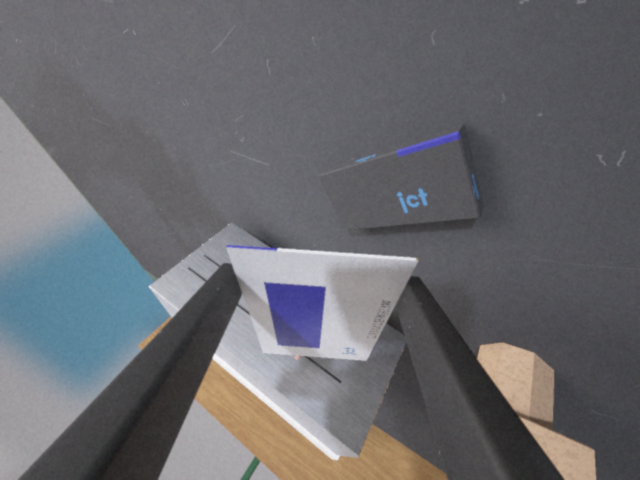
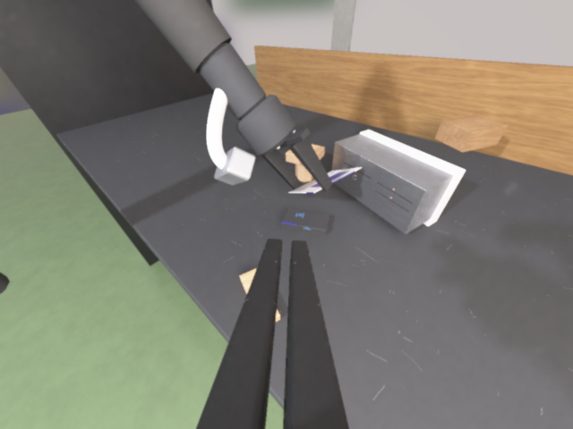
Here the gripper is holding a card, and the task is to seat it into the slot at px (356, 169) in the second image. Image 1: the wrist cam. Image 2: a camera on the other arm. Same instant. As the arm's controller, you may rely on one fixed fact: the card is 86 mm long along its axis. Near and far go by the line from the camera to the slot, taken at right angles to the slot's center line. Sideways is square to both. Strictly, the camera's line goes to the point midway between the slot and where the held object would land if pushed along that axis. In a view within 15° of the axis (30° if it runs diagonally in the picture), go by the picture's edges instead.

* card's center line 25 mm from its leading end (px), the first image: (316, 337)
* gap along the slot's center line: 12.3 mm
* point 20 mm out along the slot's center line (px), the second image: (345, 174)
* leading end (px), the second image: (345, 169)
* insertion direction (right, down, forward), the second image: [0.85, -0.37, 0.37]
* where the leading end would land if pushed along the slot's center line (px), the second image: (352, 166)
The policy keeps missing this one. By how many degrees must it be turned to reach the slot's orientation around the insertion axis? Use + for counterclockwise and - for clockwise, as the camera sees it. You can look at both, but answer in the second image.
-29°
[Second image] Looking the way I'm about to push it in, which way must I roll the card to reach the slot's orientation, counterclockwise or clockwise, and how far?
Clockwise, 29°.
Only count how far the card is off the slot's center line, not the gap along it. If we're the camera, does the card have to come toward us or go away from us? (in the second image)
toward us
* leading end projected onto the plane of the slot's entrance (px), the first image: (311, 361)
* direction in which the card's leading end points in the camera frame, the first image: [-0.04, 0.67, 0.74]
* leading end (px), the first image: (314, 356)
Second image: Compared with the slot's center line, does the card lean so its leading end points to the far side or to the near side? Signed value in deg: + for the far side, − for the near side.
6
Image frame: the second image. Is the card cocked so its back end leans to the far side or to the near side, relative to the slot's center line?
near side
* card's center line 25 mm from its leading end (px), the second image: (333, 175)
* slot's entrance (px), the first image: (300, 352)
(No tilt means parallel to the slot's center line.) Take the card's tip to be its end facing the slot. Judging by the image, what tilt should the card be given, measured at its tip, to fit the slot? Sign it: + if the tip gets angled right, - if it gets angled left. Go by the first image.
-7°
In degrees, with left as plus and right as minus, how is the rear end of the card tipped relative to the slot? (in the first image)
+7°
